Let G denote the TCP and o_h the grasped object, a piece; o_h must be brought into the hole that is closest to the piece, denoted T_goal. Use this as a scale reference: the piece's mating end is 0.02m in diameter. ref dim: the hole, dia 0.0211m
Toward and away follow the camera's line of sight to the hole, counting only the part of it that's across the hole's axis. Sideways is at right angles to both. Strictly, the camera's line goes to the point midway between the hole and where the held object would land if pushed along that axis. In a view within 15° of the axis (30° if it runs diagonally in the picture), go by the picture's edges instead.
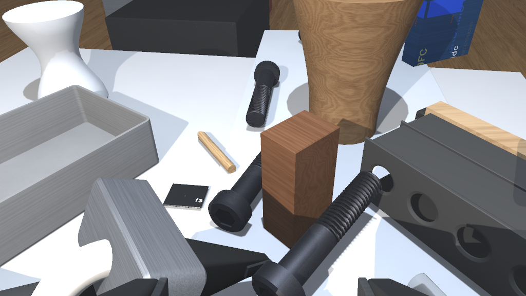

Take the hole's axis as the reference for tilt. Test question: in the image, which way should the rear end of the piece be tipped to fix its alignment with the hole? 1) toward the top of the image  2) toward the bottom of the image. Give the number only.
1
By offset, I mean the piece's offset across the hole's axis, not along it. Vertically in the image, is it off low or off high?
High
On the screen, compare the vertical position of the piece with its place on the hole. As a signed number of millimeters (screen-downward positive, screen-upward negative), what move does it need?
+2.6 mm
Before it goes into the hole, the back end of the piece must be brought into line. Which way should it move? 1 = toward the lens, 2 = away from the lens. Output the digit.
2
